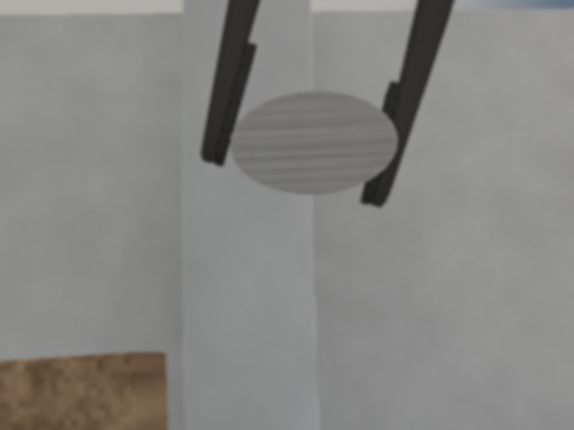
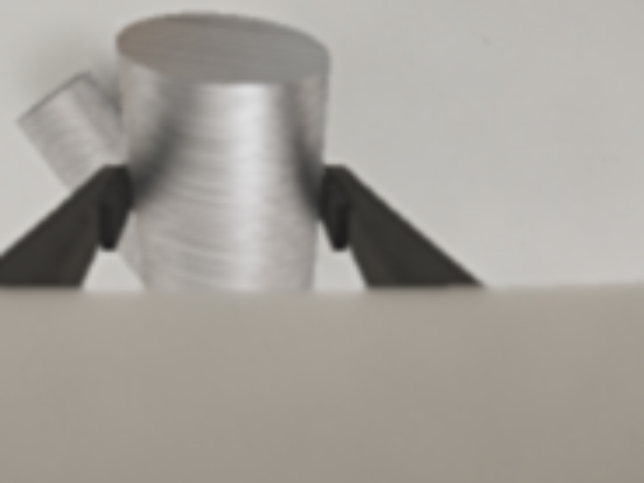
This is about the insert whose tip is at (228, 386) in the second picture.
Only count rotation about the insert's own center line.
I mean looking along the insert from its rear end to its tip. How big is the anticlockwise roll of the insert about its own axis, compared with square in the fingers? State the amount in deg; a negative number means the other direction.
-17

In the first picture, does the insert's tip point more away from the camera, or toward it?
Toward

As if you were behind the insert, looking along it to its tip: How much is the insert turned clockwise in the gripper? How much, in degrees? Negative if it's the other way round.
17

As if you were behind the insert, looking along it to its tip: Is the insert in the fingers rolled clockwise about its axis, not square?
Yes

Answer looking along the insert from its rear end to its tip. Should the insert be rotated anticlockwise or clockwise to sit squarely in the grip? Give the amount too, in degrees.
Anticlockwise, 17°
